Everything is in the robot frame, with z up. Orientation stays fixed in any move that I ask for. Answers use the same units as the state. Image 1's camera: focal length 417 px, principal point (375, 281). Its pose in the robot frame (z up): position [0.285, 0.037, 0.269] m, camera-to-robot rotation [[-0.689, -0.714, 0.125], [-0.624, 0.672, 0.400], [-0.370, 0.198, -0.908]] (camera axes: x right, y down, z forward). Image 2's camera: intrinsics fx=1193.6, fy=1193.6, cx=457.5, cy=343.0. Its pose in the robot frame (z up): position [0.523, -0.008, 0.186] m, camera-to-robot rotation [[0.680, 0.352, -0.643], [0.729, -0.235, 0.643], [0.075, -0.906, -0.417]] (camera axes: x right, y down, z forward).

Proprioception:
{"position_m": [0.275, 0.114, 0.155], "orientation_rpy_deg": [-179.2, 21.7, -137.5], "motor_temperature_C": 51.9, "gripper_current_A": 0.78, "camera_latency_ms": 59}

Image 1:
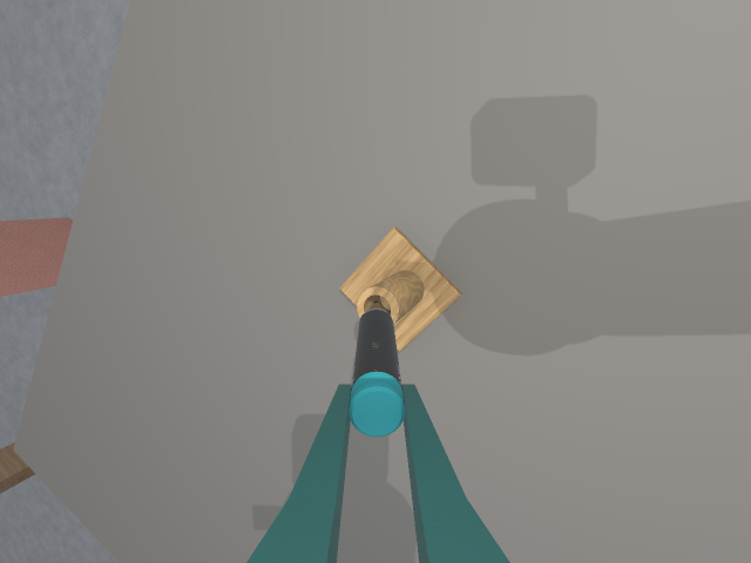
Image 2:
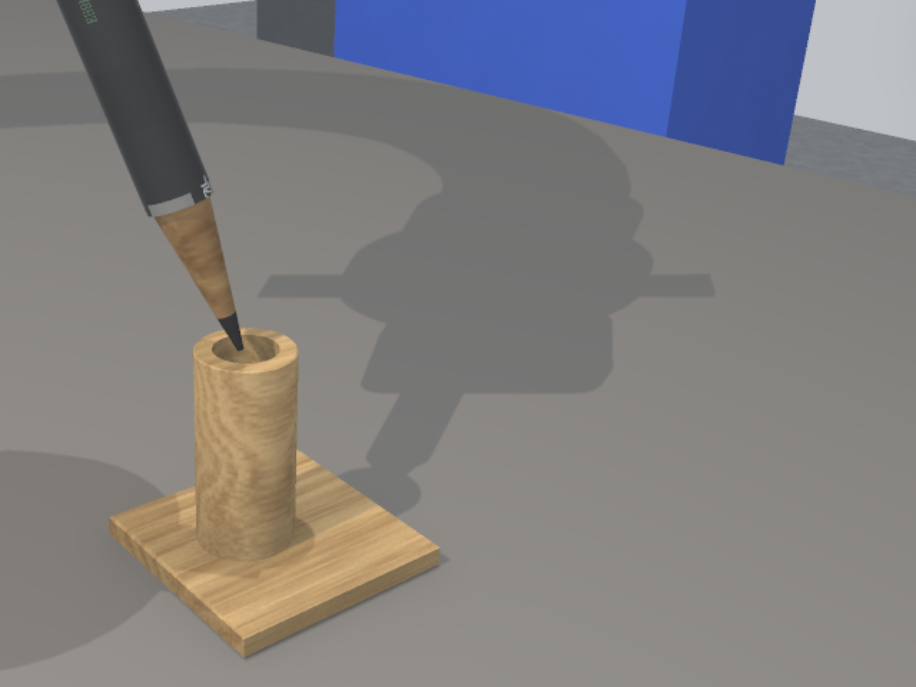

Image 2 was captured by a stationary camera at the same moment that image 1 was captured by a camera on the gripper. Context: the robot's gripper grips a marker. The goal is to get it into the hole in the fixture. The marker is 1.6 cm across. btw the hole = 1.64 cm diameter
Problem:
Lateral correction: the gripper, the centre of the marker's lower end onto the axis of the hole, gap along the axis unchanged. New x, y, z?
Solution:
[0.272, 0.117, 0.155]
